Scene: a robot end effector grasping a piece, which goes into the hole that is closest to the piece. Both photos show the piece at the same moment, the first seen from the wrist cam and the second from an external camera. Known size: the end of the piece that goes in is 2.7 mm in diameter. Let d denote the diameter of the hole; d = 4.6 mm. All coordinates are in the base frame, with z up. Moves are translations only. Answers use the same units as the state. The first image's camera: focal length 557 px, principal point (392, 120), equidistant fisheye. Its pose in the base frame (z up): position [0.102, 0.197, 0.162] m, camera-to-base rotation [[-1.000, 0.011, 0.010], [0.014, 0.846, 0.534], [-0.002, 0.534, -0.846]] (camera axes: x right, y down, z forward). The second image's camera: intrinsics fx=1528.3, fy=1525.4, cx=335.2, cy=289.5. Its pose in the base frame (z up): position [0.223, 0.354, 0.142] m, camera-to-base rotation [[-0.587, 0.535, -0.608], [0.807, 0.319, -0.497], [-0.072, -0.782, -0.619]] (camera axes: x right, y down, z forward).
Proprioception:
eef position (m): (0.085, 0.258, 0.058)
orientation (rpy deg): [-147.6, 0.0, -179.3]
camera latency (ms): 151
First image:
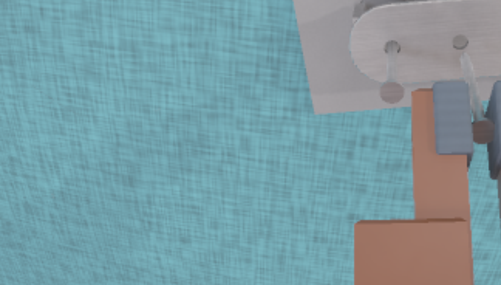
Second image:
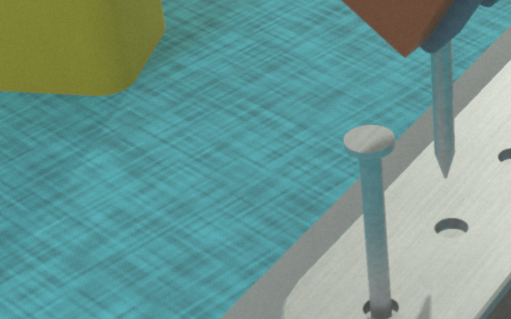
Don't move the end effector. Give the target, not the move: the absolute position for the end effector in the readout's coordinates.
(0.085, 0.258, 0.058)
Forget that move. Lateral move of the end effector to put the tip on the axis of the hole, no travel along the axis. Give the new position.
(0.085, 0.259, 0.058)
